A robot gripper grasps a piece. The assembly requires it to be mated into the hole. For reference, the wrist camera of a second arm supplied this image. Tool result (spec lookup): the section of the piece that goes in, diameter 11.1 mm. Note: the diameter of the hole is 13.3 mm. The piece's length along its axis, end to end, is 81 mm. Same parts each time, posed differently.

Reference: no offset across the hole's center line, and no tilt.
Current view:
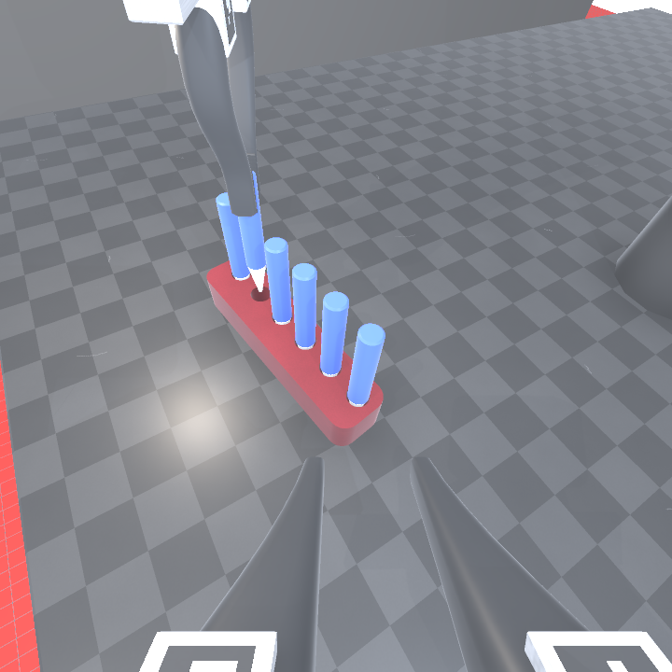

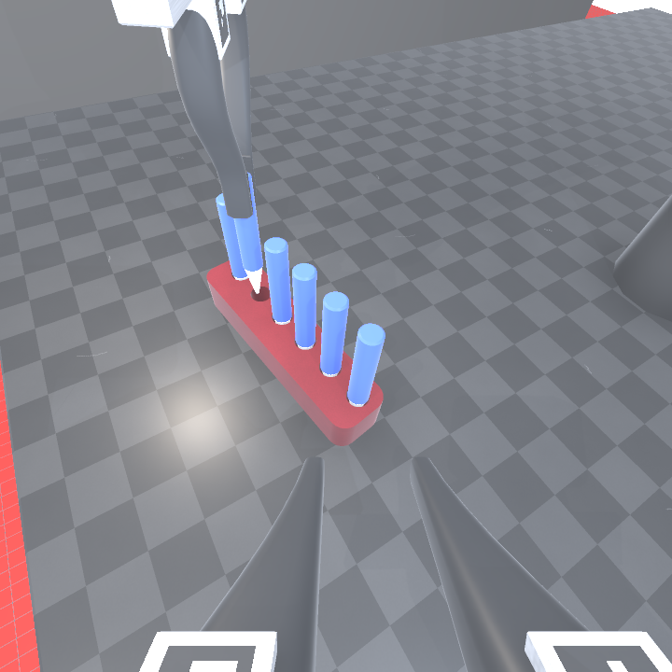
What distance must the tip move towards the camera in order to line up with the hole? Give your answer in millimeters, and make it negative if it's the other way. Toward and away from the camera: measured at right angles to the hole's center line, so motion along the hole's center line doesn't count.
-1

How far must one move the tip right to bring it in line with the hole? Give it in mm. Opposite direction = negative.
2

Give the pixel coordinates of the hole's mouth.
(261, 293)

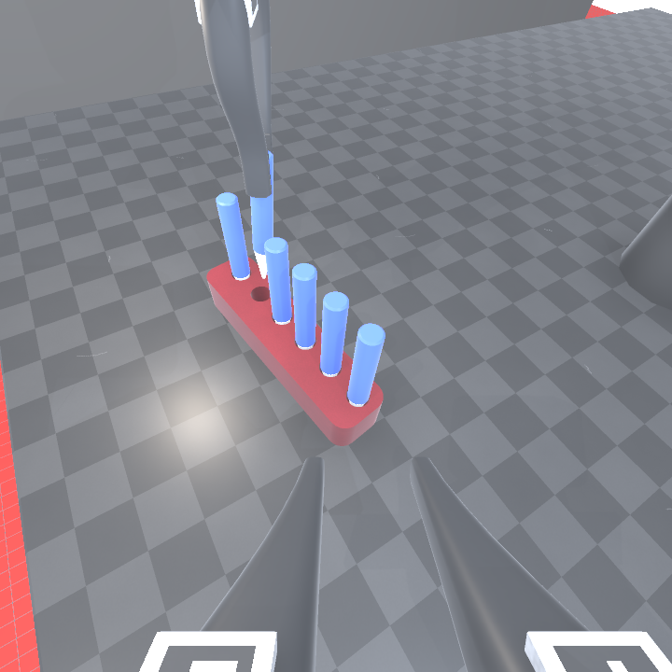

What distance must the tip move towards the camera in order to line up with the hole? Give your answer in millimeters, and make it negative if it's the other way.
5

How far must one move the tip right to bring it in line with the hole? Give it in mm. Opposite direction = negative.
-3

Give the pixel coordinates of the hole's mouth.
(261, 293)
